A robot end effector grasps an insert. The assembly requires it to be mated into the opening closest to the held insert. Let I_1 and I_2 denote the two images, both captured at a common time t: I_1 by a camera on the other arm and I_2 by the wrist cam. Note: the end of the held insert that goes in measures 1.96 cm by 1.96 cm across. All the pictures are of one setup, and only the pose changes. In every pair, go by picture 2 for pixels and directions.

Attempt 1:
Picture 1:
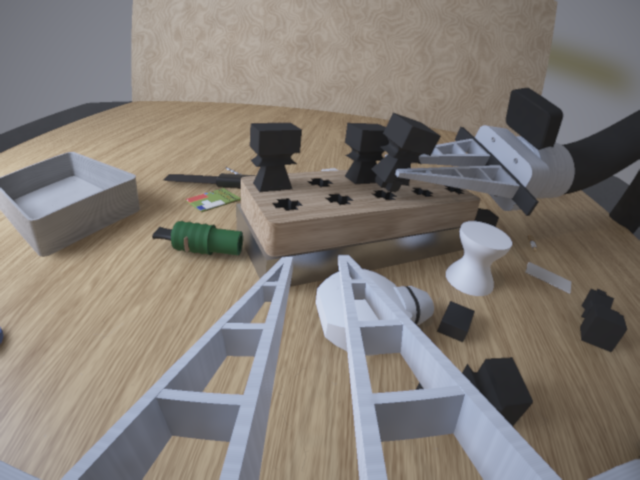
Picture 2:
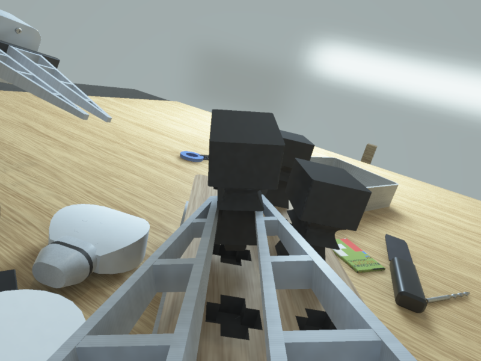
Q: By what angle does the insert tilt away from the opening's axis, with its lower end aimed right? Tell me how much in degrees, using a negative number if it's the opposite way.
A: 7
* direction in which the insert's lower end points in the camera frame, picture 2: [-0.08, 0.85, 0.52]
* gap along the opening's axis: 8 mm

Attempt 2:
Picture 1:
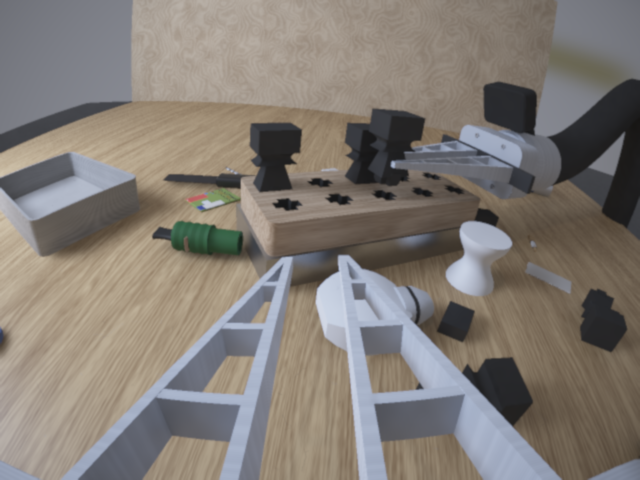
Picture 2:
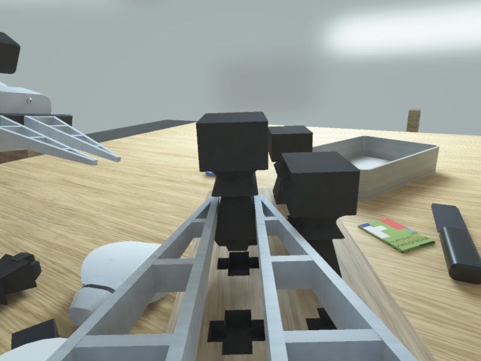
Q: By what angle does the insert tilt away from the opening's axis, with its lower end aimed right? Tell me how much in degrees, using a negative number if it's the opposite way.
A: 0
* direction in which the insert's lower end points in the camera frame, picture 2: [0.03, 0.95, 0.31]
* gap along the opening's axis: 11 mm

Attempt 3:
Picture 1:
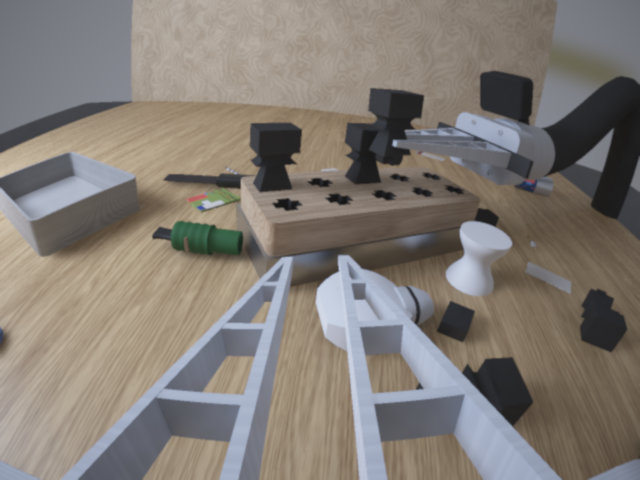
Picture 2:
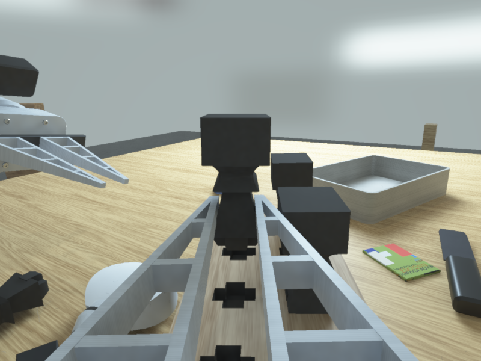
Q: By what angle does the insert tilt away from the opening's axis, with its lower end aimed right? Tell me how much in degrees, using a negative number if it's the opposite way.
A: -2
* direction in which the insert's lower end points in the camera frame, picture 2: [0.00, 0.97, 0.25]
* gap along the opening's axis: 27 mm

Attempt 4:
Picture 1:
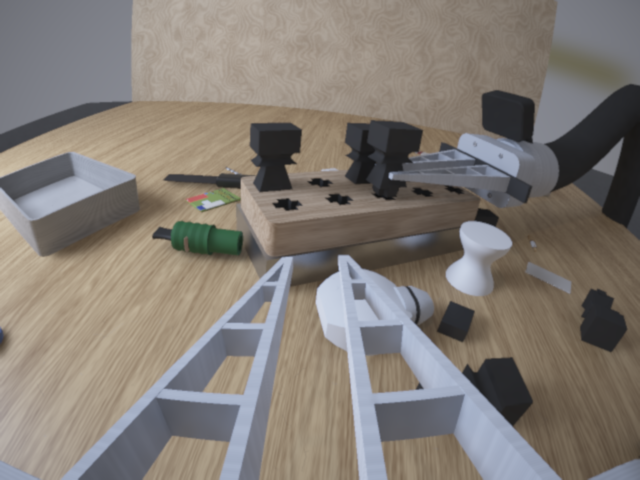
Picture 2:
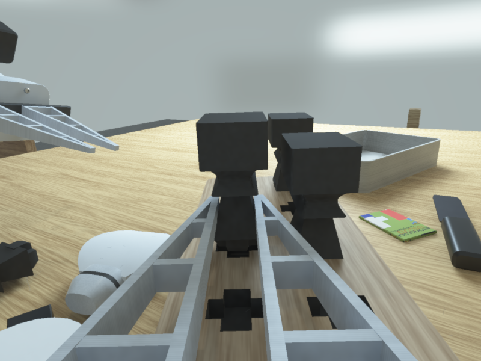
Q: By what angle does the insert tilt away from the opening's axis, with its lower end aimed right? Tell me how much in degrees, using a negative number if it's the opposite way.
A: 0
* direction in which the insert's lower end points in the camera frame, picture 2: [0.03, 0.95, 0.31]
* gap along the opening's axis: 2 mm

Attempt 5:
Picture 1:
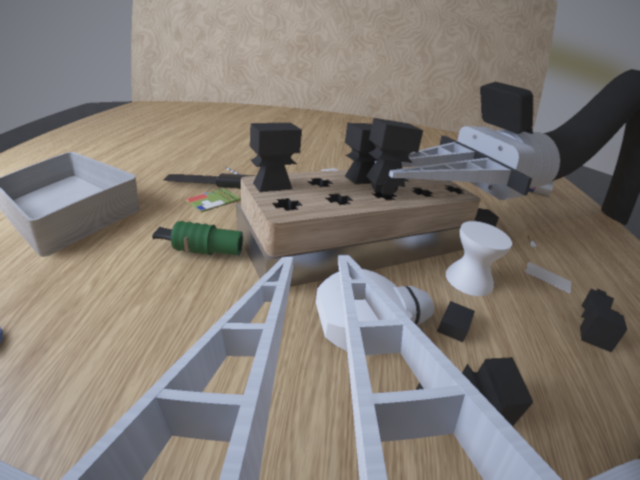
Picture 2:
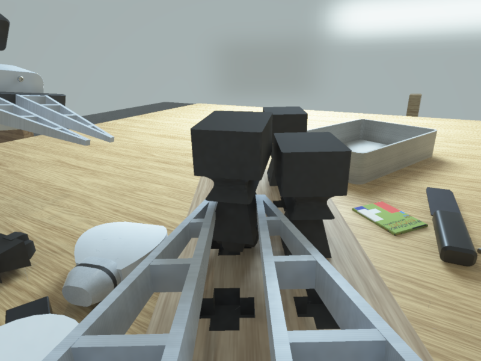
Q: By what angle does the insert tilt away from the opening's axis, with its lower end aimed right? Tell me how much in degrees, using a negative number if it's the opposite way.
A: 0
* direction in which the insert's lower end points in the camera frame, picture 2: [0.01, 0.91, 0.41]
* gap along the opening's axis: 2 mm
